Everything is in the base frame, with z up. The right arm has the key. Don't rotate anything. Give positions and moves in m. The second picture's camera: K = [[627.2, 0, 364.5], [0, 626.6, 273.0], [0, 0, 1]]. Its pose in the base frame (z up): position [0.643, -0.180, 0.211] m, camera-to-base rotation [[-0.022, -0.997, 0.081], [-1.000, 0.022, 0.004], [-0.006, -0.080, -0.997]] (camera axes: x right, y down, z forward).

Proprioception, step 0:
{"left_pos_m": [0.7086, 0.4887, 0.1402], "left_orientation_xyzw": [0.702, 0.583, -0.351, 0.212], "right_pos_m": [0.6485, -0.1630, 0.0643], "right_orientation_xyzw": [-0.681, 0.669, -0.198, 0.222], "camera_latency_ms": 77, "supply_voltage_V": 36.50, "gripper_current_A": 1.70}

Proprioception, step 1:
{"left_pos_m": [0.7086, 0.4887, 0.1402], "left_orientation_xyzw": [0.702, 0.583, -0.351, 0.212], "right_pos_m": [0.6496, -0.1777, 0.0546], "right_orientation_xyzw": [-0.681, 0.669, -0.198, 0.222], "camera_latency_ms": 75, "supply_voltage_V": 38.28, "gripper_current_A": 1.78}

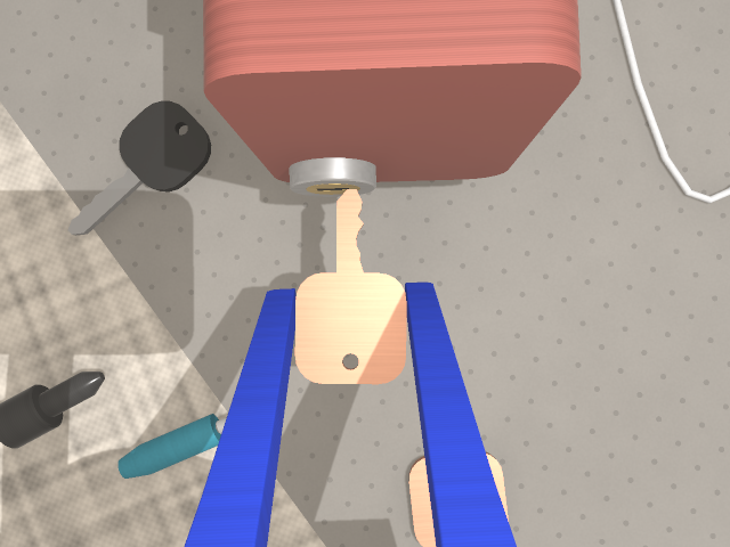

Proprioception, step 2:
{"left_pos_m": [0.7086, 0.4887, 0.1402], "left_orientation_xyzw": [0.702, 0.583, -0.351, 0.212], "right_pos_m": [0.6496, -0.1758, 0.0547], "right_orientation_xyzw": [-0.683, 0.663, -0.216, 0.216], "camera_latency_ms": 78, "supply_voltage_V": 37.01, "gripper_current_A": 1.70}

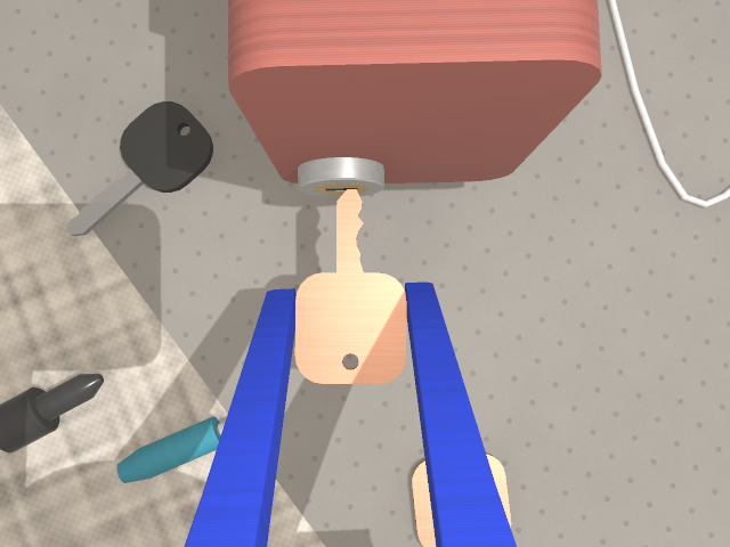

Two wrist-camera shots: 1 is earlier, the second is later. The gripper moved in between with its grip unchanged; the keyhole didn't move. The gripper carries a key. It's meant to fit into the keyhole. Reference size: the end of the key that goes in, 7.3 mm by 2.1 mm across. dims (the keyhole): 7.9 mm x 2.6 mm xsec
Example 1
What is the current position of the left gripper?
[0.7086, 0.4887, 0.1402]
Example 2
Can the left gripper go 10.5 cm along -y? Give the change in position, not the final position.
[0.0000, -0.1050, 0.0000]
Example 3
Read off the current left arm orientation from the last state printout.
[0.702, 0.583, -0.351, 0.212]
